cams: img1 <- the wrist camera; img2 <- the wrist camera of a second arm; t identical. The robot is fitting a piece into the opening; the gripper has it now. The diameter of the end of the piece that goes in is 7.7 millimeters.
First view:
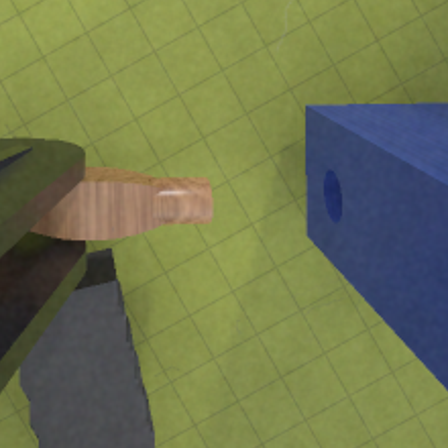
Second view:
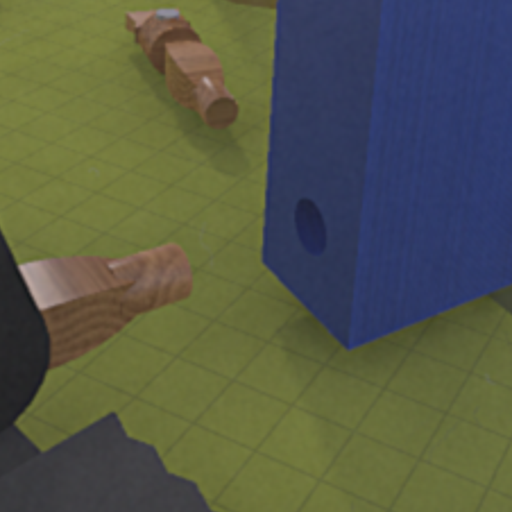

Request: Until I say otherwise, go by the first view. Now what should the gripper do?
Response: It's lined up and straight, so guide it straight in.
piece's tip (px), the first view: (208, 199)
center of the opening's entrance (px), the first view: (332, 196)
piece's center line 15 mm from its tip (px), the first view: (121, 201)
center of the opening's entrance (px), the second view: (310, 227)
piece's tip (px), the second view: (180, 270)
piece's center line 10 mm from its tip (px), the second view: (109, 292)
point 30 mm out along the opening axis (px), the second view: (117, 287)
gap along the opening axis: 21.2 mm
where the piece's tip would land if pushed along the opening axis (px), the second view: (311, 229)
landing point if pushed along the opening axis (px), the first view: (332, 198)
